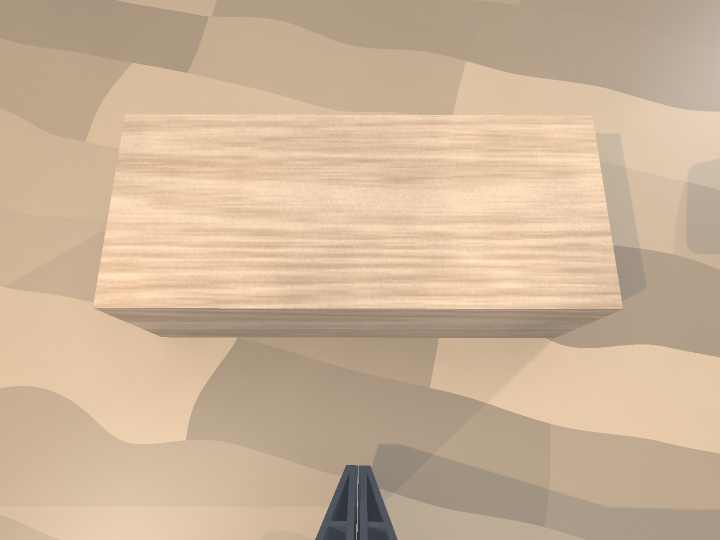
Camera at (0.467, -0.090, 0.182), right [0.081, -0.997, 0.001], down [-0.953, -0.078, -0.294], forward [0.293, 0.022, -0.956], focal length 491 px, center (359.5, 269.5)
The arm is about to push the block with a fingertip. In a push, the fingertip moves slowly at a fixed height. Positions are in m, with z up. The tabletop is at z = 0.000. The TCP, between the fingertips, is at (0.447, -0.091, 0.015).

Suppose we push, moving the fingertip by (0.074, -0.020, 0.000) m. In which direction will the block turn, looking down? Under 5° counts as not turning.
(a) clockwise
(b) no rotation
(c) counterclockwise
c

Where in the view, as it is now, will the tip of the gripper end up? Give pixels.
(430, 267)

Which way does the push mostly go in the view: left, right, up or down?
up

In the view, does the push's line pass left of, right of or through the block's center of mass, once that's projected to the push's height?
Right of it

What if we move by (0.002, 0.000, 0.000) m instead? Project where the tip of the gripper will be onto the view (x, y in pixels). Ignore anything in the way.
(357, 480)

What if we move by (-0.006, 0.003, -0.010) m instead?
(348, 500)

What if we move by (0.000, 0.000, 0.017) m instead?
(357, 494)

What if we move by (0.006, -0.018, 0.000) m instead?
(415, 470)

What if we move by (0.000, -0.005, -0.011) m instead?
(371, 485)

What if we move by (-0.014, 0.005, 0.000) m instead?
(337, 533)

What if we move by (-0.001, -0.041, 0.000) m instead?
(489, 503)
